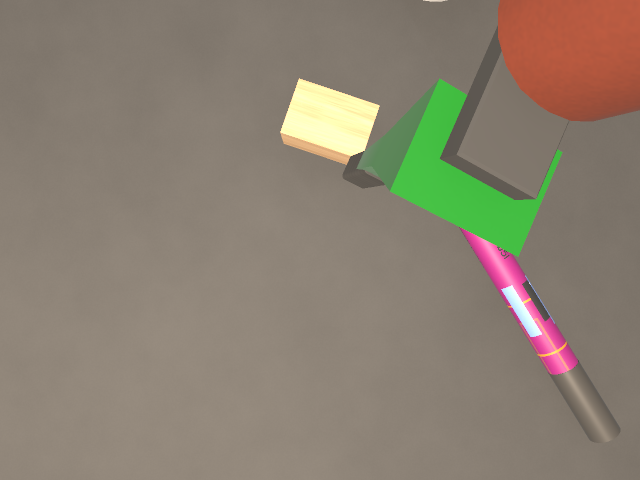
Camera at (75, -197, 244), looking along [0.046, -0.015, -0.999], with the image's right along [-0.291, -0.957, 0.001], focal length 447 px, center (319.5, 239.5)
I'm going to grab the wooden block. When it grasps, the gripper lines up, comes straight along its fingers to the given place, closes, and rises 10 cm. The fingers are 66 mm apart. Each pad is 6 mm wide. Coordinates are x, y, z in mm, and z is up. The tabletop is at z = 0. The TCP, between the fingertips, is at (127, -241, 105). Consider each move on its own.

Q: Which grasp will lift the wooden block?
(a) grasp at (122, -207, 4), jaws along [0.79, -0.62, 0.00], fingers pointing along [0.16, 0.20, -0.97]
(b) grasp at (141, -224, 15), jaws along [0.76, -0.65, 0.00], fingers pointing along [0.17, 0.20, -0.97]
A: (b)

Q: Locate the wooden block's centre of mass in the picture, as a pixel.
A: (329, 125)
